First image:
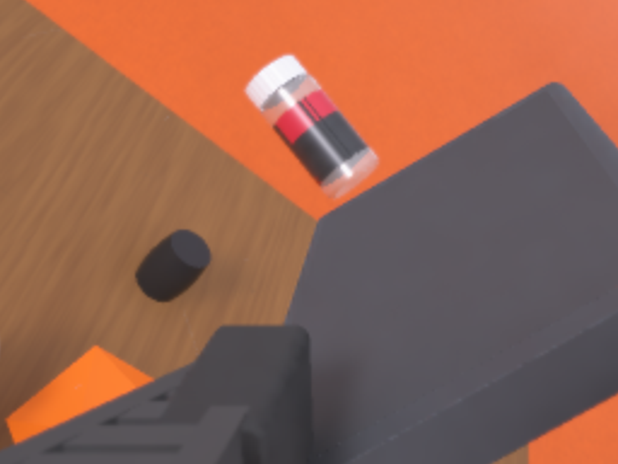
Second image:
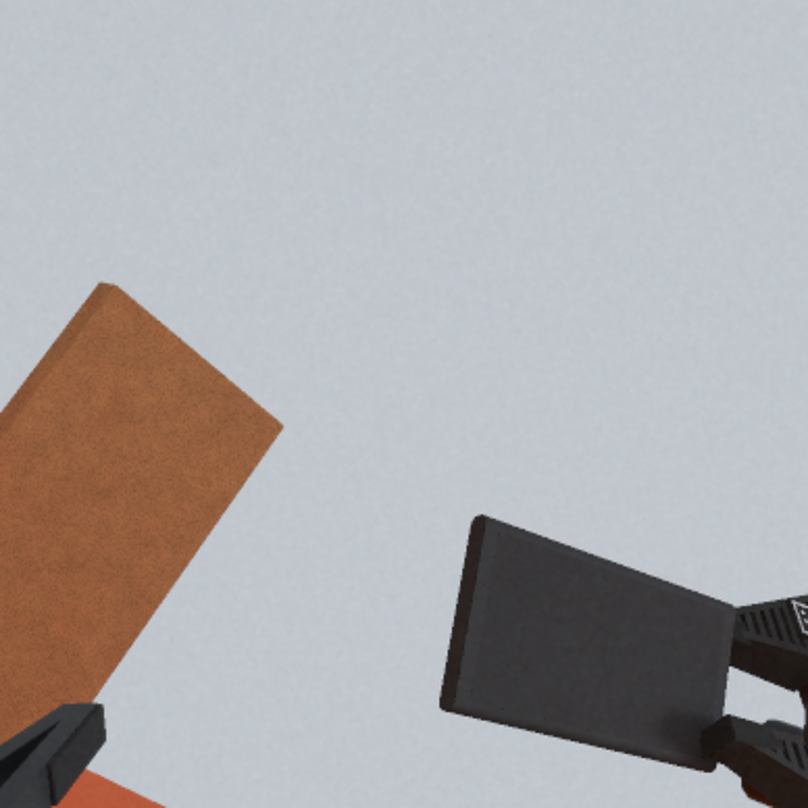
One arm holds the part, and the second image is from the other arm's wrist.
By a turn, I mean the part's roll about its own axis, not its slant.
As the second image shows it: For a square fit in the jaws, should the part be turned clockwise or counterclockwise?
Counterclockwise

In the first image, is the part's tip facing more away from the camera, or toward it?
Away

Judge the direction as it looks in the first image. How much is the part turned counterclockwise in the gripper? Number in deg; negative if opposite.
+30
